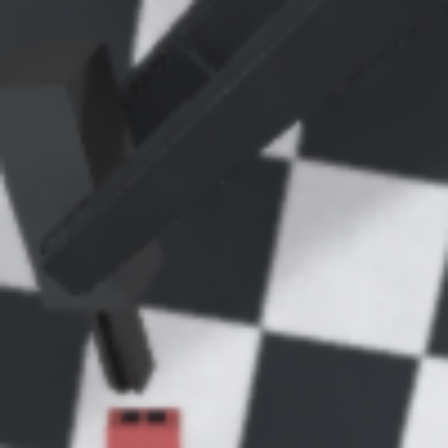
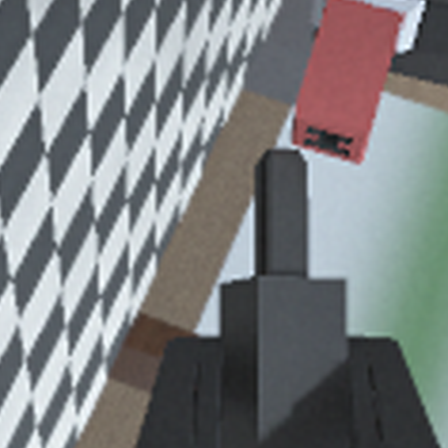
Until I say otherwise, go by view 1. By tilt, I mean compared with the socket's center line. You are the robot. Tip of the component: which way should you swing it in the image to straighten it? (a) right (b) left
b

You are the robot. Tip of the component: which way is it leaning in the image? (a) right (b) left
a

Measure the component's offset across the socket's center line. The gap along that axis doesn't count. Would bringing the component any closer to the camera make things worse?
No

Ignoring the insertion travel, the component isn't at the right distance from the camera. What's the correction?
Bring it closer to the camera.

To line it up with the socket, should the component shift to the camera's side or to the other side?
the camera's side

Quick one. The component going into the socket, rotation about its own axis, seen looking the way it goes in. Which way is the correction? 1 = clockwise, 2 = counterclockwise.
2

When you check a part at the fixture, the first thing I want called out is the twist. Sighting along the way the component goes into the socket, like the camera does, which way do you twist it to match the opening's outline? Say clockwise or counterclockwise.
counterclockwise

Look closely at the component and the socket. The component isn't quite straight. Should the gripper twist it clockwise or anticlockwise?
anticlockwise

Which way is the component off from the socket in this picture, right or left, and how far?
Left, 1 mm

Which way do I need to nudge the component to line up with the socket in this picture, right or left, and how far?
Right, 1 mm

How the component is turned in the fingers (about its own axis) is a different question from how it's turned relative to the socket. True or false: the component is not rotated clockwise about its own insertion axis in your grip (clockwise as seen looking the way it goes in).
False

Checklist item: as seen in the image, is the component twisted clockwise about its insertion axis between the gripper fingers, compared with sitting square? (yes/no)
Yes

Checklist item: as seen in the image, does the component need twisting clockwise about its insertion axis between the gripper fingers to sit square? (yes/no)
No

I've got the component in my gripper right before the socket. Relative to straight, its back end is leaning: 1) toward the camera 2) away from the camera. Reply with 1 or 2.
1

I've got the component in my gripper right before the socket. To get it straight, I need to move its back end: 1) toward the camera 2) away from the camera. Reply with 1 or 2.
2
